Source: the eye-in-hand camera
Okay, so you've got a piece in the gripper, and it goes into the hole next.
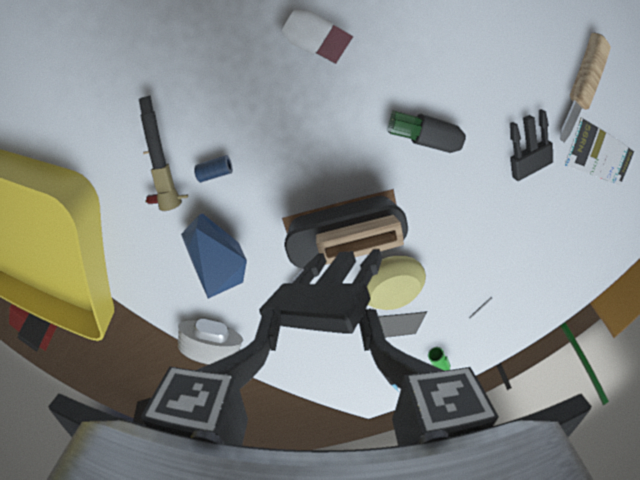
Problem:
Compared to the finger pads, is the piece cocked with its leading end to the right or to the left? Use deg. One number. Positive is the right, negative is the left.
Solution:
27
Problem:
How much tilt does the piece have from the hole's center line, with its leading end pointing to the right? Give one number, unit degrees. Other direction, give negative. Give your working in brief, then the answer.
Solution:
Leading end at [348, 256]
30 mm back along its center line: [316, 300]
If it were straight, that would be at [356, 290]
The difference has a component of 43.5 px to the left
At about 2.88 px/mm, that's 43.5 / 2.88 = 15.1 mm
Its rear end leans asin(15.1 / 30) = 30° that way, so its leading end points to the right
Answer: 30
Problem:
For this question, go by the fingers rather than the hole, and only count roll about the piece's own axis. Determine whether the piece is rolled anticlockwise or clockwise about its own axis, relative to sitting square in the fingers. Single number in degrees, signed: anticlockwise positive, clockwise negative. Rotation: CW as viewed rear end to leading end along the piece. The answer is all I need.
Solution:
23
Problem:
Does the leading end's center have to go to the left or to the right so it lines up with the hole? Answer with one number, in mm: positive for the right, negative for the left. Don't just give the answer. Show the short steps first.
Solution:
Leading end at [348, 256], hole at [361, 244]
Gap along the axis ≈ 9.7 mm
Pushed straight in, it lands at [346, 248]
Its miss has a component of 15.3 px to the left
Scale that way ≈ 2.15 px/mm
Offset = 15.3 / 2.15 = 7.1 mm
Answer: 7.1
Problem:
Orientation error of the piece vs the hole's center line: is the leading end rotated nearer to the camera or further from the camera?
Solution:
nearer
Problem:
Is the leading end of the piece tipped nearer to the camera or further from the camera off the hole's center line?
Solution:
nearer
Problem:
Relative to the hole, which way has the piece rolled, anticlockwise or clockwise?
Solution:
anticlockwise
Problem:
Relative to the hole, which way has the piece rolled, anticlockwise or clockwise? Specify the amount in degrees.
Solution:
anticlockwise, 4°
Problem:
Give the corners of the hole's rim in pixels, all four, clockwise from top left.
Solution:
[323, 247], [395, 229], [397, 240], [327, 259]
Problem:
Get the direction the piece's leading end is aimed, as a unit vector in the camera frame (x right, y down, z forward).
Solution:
[0.46, -0.49, 0.74]
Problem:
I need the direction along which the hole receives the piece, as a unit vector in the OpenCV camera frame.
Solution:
[0.00, -0.33, 0.95]
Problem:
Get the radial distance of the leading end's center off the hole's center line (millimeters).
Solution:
7.1 mm
